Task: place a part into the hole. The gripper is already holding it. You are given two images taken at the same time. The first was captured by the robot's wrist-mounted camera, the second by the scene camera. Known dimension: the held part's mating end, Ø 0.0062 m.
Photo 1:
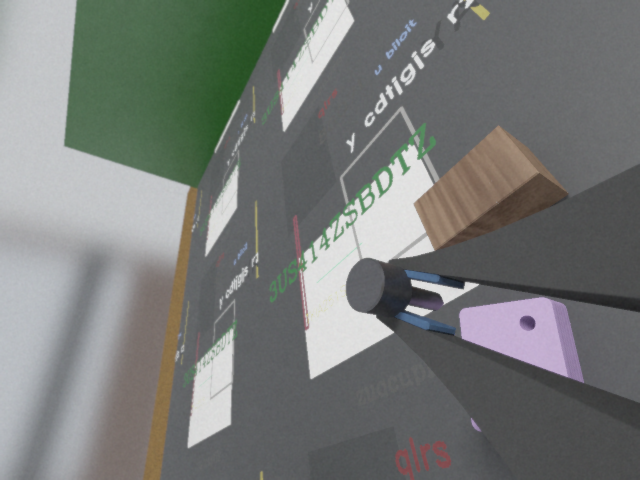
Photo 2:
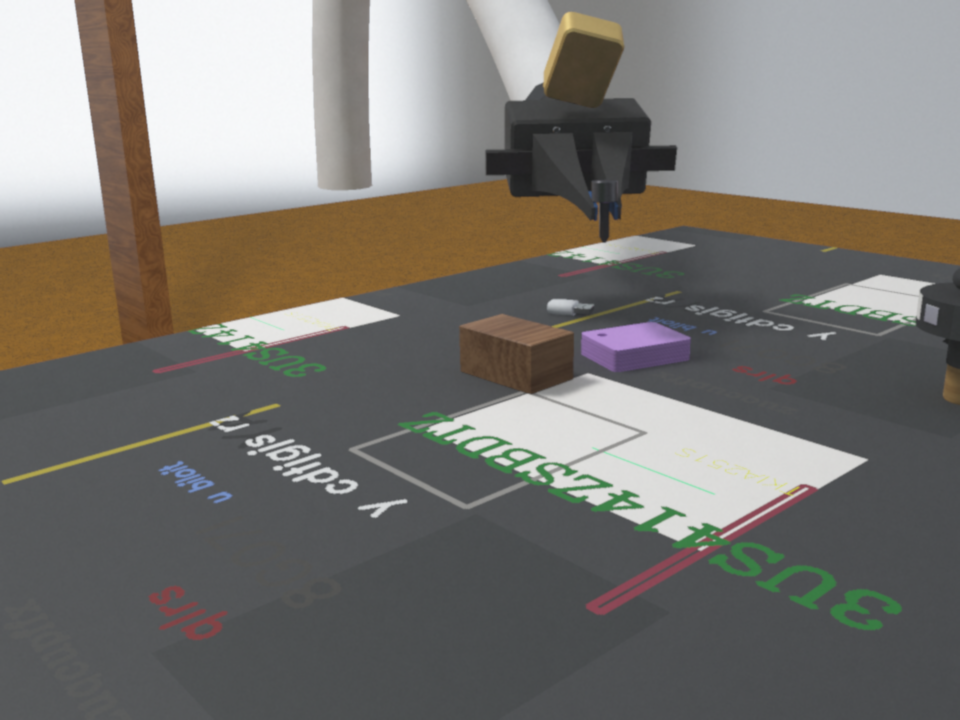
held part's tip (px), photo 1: [441, 303]
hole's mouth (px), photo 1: [527, 323]
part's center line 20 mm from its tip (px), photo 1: [401, 293]
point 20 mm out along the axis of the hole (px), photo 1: [501, 317]
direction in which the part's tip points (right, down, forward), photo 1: [0.80, 0.25, 0.55]
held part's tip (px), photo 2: [604, 242]
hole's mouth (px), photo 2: [602, 334]
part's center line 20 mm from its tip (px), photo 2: [604, 208]
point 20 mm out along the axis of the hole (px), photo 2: [603, 303]
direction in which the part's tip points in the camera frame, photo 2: [0.03, 0.97, 0.26]
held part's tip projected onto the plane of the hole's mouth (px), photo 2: [602, 334]
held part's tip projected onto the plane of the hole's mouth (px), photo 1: [527, 323]
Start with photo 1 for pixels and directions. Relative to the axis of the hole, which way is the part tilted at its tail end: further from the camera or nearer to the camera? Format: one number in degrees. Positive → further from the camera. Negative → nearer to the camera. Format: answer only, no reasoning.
-3
